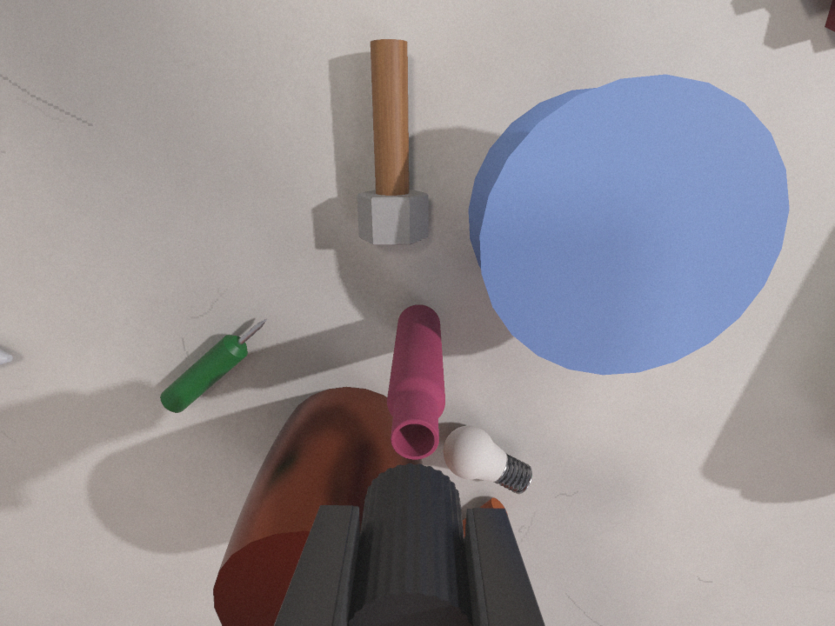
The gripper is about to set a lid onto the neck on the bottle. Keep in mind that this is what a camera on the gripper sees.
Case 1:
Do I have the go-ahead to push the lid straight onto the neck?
Yes. It's lined up and straight, so slide it straight on.
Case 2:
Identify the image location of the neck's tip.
(414, 440)
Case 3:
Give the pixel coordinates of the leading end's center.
(412, 501)
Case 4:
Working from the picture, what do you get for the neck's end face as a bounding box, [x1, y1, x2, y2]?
[390, 419, 438, 460]
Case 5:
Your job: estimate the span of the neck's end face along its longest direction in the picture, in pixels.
48 px
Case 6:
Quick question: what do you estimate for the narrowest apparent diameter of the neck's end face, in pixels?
40 px
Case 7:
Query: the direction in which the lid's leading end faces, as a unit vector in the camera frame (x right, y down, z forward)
[0.01, -0.37, 0.93]
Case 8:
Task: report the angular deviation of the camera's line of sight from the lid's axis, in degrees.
43°
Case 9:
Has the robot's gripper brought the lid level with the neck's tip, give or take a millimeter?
no
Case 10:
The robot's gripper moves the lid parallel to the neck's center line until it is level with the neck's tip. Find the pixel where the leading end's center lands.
(414, 438)
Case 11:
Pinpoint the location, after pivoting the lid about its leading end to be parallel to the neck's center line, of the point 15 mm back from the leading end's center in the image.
(410, 571)
